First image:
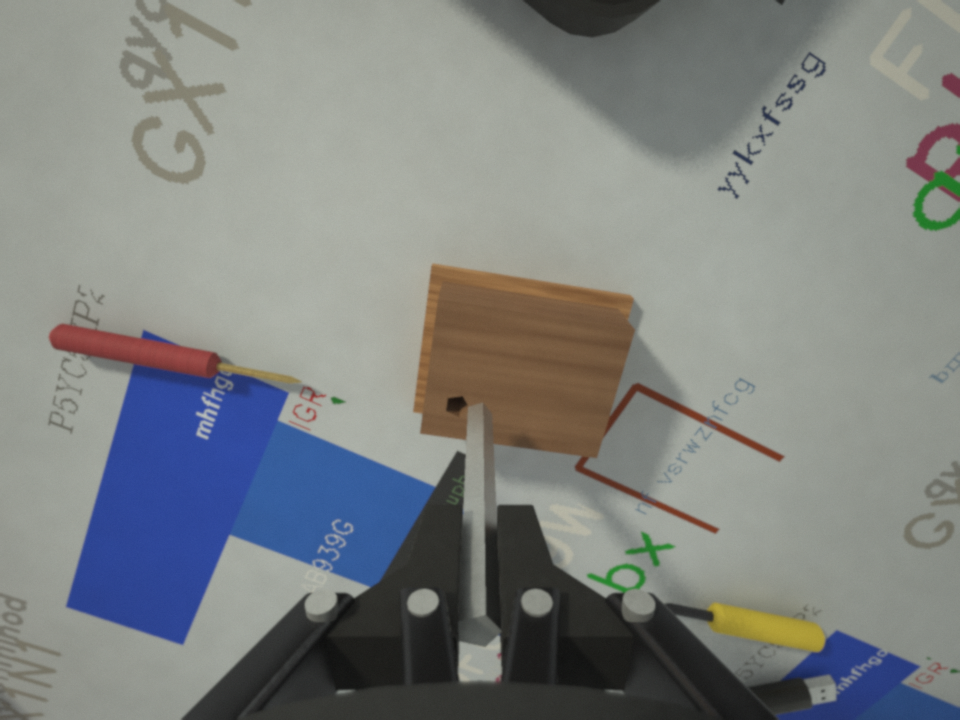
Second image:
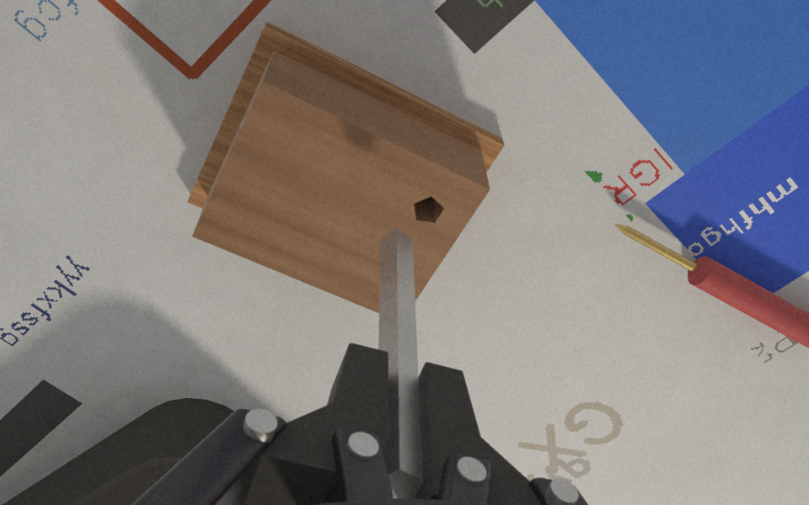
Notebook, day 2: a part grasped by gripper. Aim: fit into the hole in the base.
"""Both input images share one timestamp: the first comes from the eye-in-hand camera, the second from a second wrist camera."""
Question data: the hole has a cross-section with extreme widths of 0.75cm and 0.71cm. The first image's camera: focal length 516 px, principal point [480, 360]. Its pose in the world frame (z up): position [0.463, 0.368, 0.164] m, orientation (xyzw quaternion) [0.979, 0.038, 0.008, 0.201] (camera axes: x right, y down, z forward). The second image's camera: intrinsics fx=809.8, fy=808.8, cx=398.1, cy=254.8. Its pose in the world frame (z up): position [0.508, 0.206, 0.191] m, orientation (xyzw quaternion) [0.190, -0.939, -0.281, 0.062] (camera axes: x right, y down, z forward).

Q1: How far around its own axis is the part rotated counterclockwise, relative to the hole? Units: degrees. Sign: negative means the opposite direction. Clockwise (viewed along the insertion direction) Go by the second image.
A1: 9.2
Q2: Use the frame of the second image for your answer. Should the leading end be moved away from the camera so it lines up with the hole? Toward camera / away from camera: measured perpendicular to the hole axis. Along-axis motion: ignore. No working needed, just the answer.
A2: No
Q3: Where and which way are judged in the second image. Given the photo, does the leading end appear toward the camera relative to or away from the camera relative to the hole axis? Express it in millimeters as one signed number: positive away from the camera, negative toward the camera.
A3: 1.1
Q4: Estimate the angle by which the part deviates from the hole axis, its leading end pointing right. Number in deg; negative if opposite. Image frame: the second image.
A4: 0.0
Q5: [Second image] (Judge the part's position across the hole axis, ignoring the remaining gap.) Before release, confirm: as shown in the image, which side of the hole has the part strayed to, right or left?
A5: Left
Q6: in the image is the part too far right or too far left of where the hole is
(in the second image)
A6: too far left
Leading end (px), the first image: [478, 413]
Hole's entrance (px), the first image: [457, 406]
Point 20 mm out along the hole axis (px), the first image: [454, 441]
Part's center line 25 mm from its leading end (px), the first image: [478, 465]
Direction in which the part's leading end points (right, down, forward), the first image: [0.00, -0.39, 0.92]
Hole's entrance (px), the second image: [428, 210]
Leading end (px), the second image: [396, 242]
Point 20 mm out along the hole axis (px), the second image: [431, 256]
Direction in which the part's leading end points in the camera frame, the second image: [-0.01, -0.55, 0.83]
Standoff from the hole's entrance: 11.7 mm
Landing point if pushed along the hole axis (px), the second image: [396, 215]
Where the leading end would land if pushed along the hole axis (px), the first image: [479, 394]
